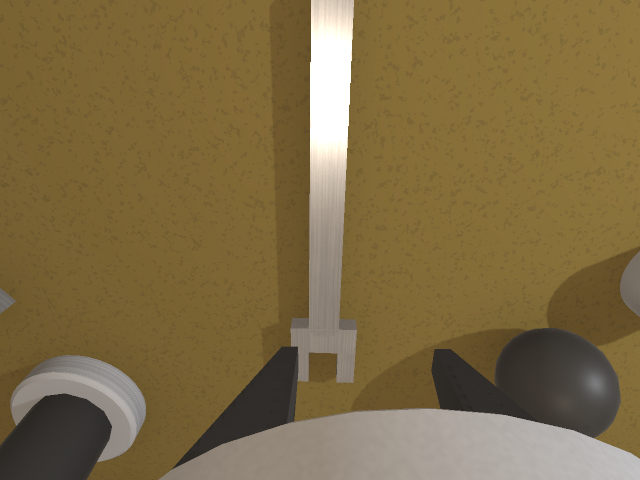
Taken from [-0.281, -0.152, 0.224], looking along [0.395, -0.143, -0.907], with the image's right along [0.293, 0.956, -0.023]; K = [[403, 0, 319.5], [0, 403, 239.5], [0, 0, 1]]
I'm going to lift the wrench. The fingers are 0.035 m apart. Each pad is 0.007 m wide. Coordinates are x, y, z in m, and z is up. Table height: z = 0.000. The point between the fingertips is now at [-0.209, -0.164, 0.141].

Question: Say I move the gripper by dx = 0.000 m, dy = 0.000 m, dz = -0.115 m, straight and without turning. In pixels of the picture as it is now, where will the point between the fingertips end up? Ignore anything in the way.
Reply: [347, 206]

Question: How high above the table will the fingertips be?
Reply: 0.026 m

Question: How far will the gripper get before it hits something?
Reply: All the way
